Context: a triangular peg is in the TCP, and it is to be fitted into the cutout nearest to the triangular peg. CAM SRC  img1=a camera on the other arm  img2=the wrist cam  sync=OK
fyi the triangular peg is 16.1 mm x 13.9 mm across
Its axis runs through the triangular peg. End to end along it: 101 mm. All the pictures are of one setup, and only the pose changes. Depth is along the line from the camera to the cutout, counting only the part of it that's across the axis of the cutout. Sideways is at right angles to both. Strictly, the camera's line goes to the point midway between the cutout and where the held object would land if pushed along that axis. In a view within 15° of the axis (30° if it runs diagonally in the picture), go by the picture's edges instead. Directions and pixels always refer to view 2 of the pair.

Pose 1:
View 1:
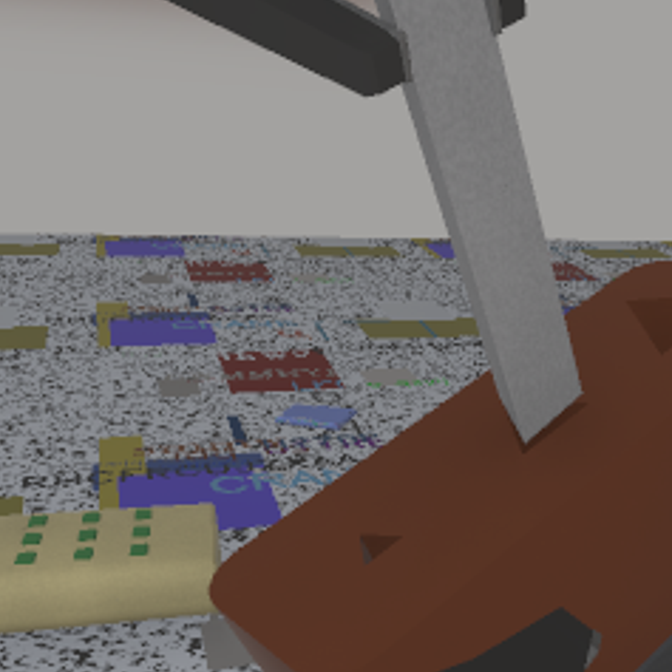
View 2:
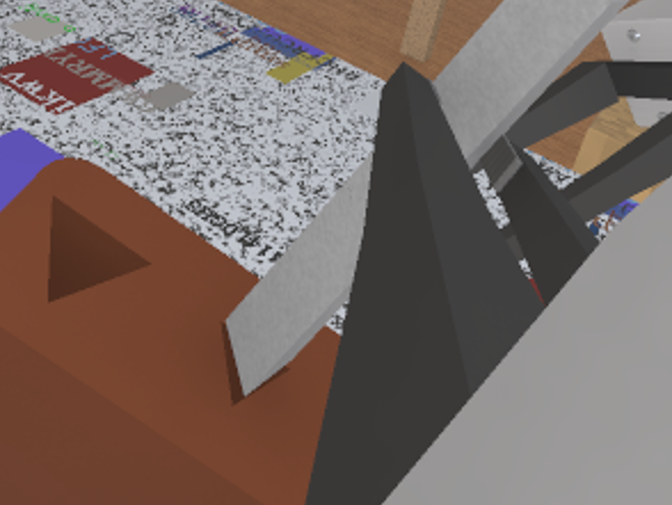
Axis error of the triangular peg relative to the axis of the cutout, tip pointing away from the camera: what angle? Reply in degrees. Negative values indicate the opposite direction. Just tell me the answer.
-2.9
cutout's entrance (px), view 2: [248, 364]

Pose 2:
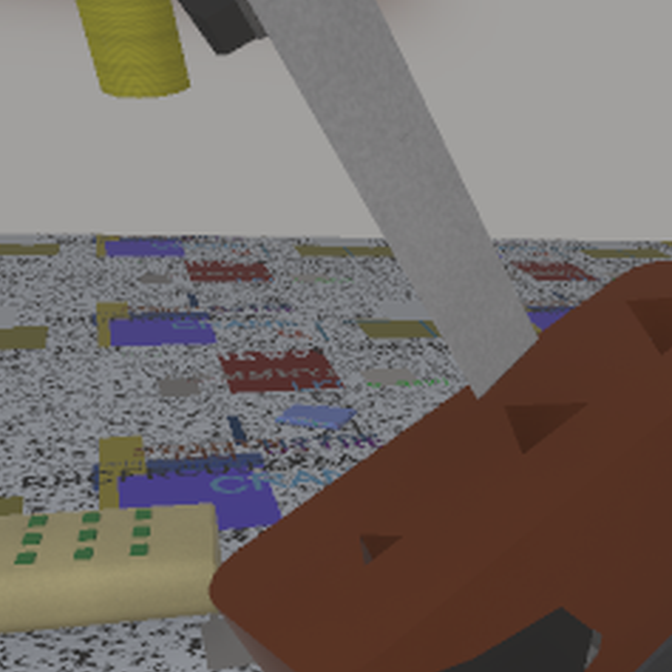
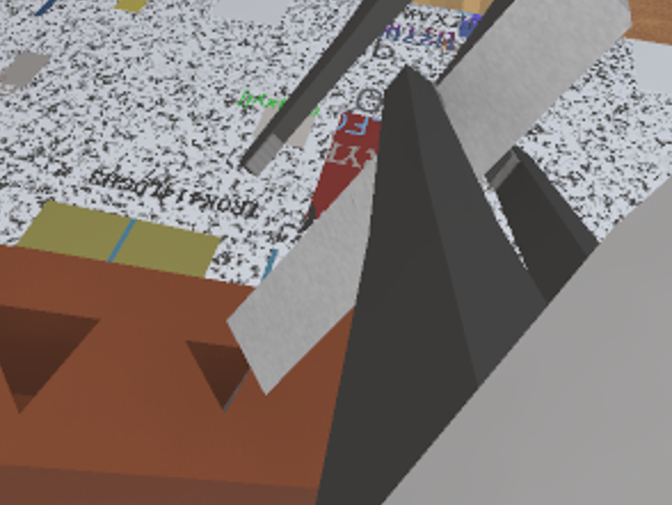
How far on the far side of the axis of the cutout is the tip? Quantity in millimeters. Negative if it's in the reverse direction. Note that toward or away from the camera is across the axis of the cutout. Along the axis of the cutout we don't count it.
-2.1
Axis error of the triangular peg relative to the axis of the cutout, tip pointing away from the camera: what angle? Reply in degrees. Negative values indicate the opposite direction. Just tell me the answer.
-5.7
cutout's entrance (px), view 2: [223, 367]

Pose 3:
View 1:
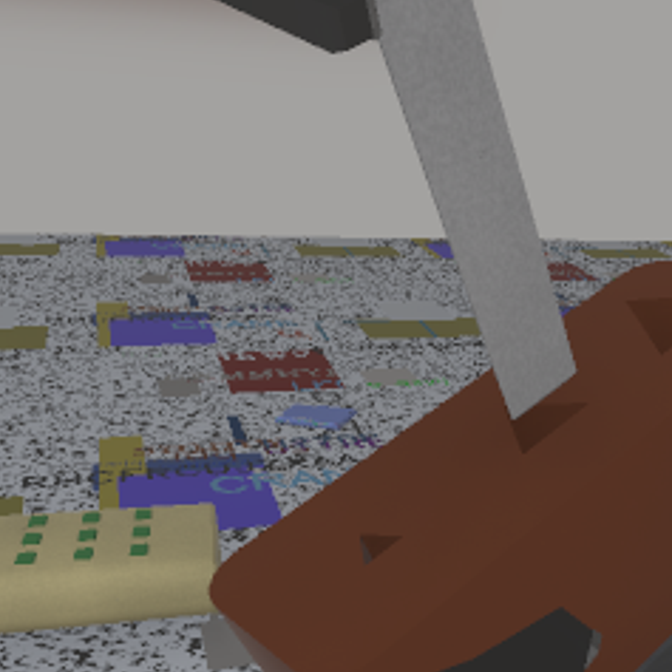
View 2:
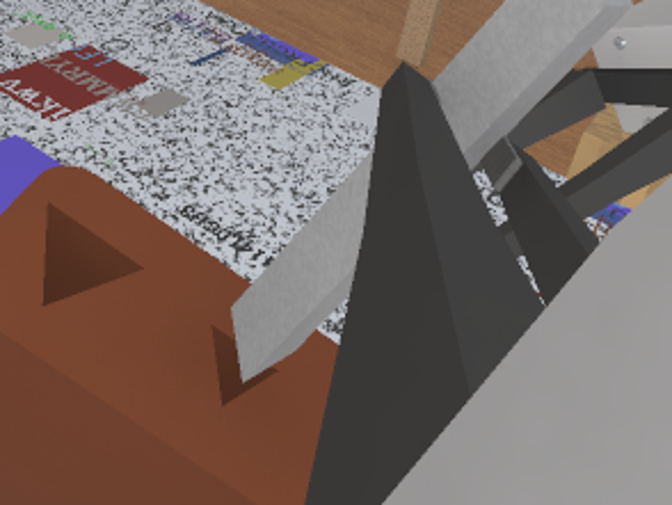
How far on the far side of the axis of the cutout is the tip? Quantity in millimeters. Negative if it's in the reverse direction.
0.0
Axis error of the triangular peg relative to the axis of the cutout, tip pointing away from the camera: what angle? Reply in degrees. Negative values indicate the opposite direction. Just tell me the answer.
0.0
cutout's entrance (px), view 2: [237, 366]

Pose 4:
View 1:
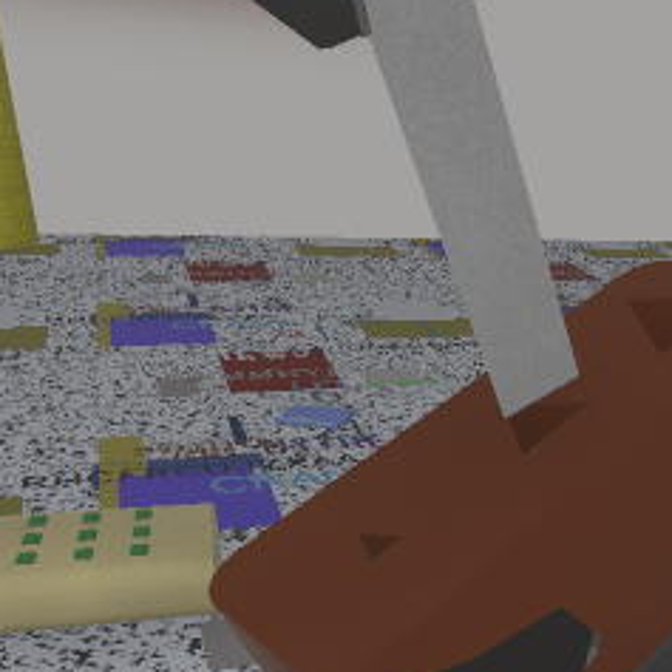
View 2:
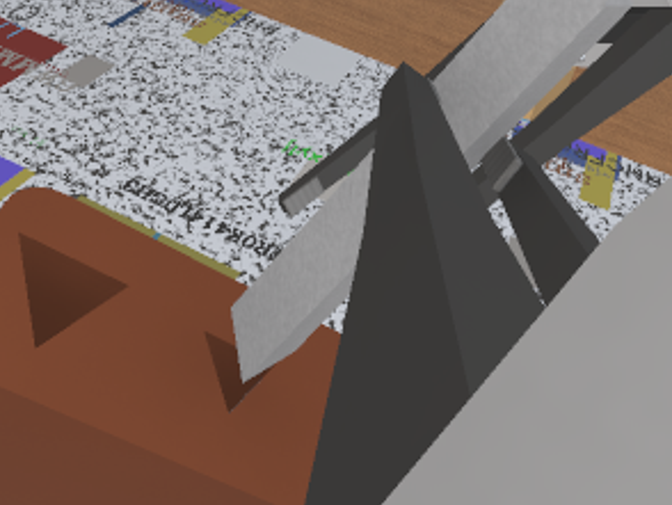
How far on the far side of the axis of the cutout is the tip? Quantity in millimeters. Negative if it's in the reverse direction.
0.3
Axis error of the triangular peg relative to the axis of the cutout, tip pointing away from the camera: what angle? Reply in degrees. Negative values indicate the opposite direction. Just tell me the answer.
0.0
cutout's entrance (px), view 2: [236, 368]

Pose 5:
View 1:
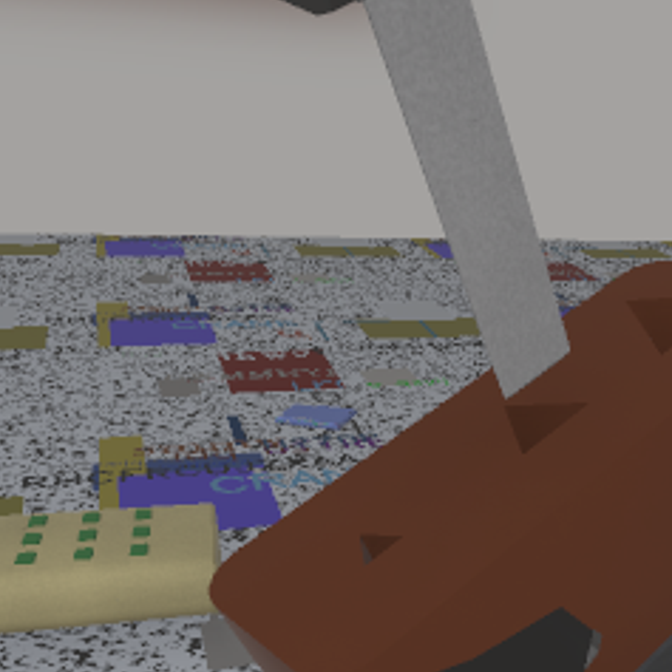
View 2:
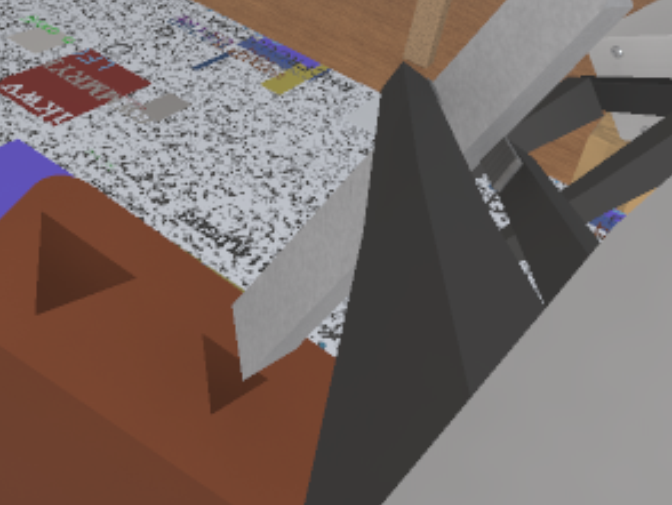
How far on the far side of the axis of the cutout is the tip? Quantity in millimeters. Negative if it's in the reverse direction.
0.0
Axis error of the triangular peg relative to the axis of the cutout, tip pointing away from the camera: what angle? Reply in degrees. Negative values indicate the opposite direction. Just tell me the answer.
0.2
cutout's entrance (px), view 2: [227, 374]
